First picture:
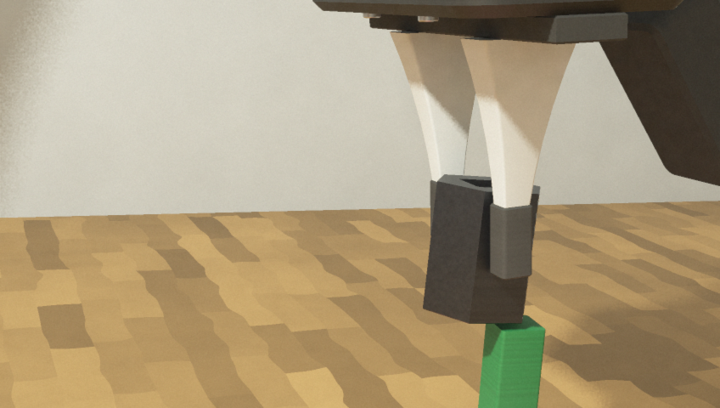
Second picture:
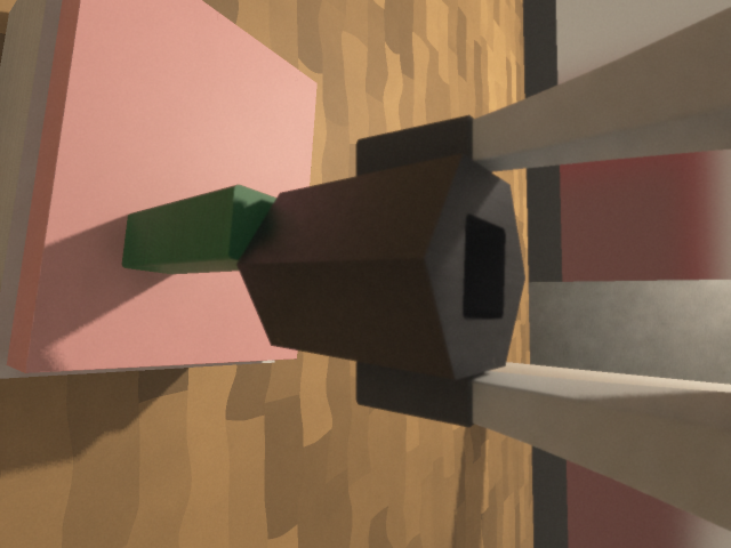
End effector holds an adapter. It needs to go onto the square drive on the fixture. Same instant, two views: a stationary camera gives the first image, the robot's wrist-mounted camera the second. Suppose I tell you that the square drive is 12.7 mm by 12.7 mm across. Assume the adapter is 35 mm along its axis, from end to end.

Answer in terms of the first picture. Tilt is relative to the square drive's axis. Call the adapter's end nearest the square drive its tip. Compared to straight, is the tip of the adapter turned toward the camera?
Yes
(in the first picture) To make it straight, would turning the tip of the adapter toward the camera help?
No
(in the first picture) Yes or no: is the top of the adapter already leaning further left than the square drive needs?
no
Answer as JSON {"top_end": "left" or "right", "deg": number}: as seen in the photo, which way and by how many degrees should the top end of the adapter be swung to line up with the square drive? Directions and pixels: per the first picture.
{"top_end": "left", "deg": 2}
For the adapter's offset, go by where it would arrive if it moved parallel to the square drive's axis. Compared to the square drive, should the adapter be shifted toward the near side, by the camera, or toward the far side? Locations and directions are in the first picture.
Toward the near side, 2 mm.
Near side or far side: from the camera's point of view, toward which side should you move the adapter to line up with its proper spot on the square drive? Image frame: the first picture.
Near side
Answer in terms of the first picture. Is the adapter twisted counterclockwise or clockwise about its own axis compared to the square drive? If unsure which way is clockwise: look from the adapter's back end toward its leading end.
counterclockwise
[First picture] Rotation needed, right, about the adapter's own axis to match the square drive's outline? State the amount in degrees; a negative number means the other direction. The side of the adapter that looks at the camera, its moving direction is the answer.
-3
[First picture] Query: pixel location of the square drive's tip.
(515, 323)
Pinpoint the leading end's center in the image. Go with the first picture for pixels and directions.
(474, 309)
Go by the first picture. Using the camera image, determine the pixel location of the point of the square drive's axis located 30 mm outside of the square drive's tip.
(525, 215)
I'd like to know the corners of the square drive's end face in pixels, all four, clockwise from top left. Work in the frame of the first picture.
(485, 316), (527, 314), (546, 330), (503, 331)
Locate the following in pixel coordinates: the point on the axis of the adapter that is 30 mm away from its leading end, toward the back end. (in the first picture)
(487, 202)
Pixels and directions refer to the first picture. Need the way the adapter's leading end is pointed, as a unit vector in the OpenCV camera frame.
[-0.10, 0.98, 0.16]
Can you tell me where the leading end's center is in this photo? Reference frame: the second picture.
(307, 271)
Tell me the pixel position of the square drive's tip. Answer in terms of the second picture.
(262, 228)
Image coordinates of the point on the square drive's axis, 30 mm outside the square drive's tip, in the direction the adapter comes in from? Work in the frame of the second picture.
(411, 206)
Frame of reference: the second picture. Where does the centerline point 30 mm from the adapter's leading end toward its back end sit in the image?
(450, 270)
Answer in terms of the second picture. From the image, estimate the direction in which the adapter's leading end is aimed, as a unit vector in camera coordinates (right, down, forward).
[-0.76, 0.00, 0.65]
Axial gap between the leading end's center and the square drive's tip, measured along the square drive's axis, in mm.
2 mm
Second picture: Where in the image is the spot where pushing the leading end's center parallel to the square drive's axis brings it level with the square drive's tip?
(300, 272)
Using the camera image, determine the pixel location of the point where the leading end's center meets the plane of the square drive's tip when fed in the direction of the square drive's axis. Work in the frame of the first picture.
(473, 316)
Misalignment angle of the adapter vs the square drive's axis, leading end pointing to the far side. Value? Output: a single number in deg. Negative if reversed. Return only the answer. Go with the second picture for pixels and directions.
3
